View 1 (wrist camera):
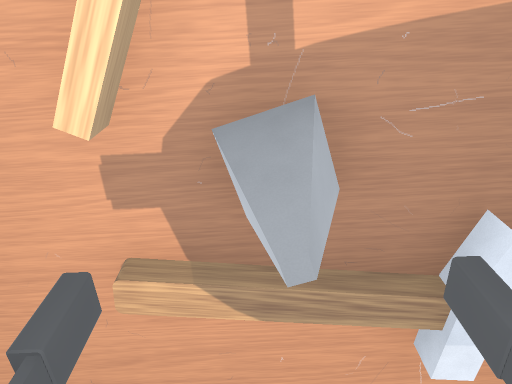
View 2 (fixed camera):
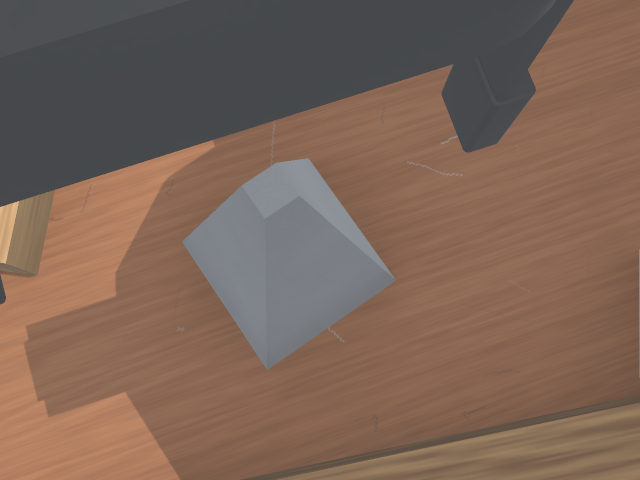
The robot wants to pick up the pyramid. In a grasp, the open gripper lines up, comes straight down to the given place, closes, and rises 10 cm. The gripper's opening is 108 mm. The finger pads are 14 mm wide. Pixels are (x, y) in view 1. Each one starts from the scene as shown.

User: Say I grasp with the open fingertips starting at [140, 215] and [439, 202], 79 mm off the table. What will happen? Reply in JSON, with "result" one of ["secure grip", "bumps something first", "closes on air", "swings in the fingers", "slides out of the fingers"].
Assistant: {"result": "secure grip"}

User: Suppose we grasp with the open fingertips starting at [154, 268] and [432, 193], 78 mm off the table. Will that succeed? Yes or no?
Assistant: Yes

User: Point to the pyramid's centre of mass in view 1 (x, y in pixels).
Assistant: [282, 182]

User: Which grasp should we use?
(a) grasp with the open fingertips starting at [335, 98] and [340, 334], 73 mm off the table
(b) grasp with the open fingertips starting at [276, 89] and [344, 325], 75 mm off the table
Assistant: (b)

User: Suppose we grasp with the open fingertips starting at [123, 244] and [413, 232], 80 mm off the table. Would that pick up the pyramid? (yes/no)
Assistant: yes
